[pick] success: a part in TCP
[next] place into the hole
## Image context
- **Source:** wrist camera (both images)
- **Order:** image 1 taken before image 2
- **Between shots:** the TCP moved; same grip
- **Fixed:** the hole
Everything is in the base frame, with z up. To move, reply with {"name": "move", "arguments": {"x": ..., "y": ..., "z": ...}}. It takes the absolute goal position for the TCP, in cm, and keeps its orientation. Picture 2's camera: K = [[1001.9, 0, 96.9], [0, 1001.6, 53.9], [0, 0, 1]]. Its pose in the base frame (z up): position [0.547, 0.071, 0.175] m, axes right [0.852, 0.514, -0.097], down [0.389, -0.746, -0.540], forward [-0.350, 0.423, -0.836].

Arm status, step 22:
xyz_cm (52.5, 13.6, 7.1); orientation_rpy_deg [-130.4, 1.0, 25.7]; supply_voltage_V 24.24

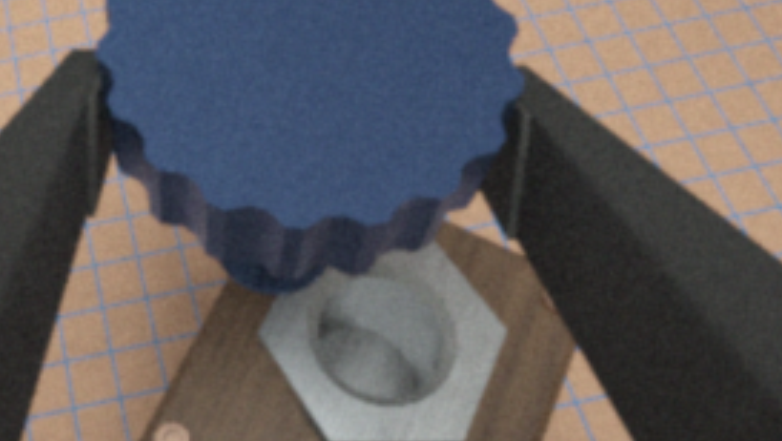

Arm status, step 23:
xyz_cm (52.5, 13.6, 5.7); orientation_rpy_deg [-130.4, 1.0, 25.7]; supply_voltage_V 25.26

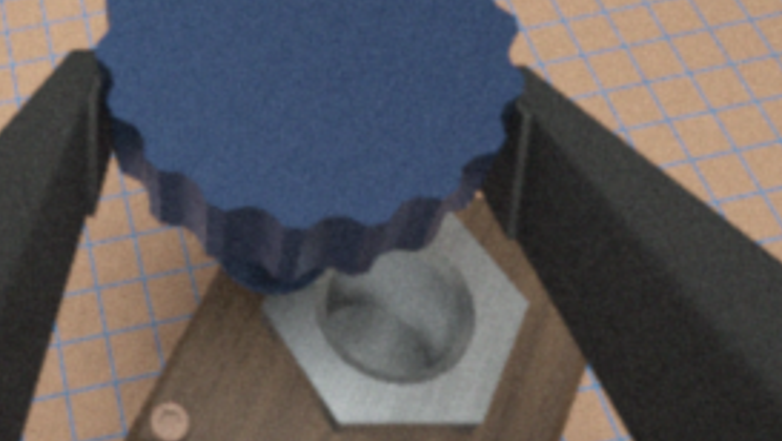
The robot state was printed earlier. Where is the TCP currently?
(52.5, 13.6, 5.7)

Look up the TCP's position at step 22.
(52.5, 13.6, 7.1)

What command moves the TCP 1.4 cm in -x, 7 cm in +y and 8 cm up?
{"name": "move", "arguments": {"x": 51.1, "y": 20.6, "z": 13.7}}
